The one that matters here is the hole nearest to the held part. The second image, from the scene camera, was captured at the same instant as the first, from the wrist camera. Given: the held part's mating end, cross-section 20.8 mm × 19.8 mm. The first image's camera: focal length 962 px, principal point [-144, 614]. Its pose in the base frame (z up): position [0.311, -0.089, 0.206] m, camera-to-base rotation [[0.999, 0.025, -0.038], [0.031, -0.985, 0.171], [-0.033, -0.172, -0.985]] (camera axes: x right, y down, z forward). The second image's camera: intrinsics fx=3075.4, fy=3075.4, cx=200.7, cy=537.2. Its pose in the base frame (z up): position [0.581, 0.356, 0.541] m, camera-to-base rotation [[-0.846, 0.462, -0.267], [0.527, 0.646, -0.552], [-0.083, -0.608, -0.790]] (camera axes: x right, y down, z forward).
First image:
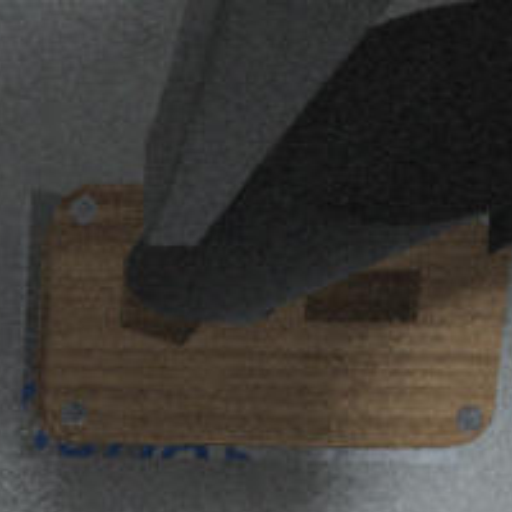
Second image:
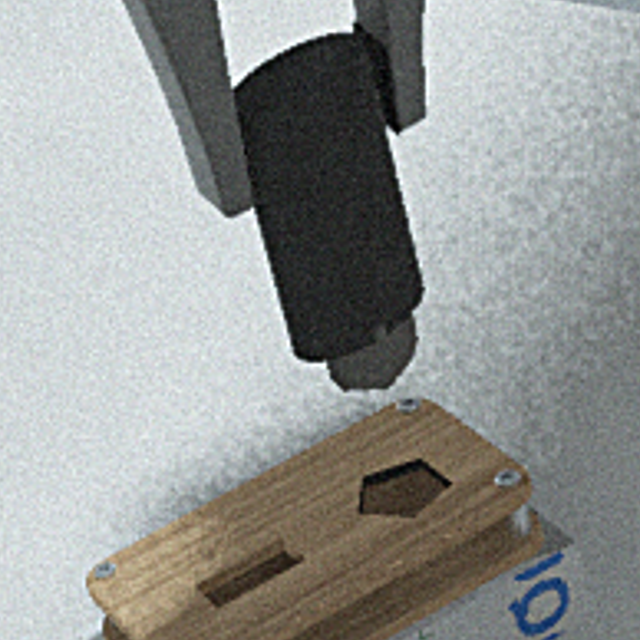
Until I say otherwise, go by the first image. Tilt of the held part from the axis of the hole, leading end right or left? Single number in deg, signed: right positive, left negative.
0
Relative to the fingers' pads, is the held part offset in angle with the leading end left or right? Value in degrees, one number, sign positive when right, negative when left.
0
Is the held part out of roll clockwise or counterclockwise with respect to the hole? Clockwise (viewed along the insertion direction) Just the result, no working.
Counterclockwise
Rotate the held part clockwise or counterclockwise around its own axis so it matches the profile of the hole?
Clockwise
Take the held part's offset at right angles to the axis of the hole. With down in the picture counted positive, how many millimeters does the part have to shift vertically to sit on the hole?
-2.2 mm
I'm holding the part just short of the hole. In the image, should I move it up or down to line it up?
up
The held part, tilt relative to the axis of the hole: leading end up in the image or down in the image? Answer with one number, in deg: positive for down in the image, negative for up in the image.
0
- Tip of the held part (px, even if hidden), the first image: [206, 272]
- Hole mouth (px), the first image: [167, 292]
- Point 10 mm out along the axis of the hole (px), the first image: [181, 282]
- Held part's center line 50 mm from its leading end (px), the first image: [341, 183]
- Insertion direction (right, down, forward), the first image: [0.04, -0.14, 0.99]
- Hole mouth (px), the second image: [401, 489]
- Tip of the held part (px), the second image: [372, 370]
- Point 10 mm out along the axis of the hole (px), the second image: [391, 452]
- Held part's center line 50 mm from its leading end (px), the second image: [320, 167]
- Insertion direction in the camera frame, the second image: [0.24, 0.78, 0.58]
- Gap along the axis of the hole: 29.5 mm
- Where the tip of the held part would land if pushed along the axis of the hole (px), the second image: [401, 482]
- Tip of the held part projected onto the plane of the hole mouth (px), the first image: [159, 304]
